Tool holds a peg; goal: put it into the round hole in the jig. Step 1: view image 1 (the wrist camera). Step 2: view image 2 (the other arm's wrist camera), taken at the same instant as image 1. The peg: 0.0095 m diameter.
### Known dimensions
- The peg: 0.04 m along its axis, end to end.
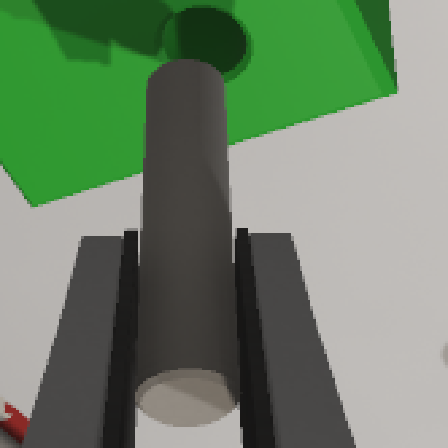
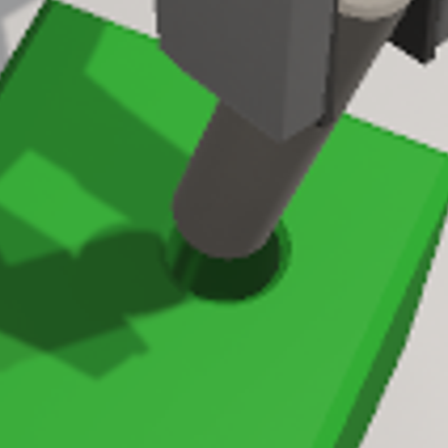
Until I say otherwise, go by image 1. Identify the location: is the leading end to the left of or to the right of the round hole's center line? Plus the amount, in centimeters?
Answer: left, 0.12 cm
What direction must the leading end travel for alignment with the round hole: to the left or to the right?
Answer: right
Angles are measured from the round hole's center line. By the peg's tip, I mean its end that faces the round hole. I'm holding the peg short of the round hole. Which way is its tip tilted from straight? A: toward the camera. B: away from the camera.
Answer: A
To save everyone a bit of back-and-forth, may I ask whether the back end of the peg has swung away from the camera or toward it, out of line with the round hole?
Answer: Away
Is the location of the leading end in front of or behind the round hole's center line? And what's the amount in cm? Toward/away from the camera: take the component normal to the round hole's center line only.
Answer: behind, 0.06 cm
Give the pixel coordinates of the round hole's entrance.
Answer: [203, 46]
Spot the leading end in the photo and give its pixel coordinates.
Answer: [185, 84]
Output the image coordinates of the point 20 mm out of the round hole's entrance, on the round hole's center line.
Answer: [183, 145]
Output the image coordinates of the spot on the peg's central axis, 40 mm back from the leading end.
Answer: [188, 399]
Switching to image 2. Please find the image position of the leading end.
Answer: [221, 214]
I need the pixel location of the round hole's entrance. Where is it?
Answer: [224, 247]
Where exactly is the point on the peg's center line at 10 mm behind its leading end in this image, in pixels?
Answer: [249, 161]
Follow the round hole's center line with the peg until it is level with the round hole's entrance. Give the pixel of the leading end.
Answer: [216, 257]
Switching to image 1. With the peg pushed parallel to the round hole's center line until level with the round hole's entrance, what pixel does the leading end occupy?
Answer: [193, 48]
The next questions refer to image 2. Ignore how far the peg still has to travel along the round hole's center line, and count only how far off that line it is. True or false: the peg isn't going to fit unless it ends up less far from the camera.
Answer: False
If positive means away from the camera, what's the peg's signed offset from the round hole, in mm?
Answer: -1.2 mm
